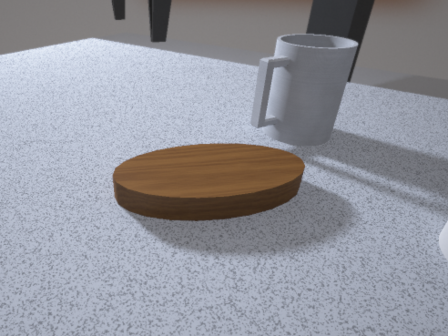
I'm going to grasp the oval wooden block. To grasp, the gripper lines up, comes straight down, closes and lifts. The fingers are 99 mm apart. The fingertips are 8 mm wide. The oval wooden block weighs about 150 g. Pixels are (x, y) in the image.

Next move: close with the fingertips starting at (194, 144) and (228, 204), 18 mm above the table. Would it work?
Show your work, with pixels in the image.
Way in: clear.
The fingers overlap it by 4 mm from their tips.
Width at the pads: 86 mm
Once gripped, the pads press on it head-on.
Weight: about 150 g
Center of mass: (210, 177), 2 mm horizontally from the middle of where it's gripped
The pads can hold that.
Answer: Yes.
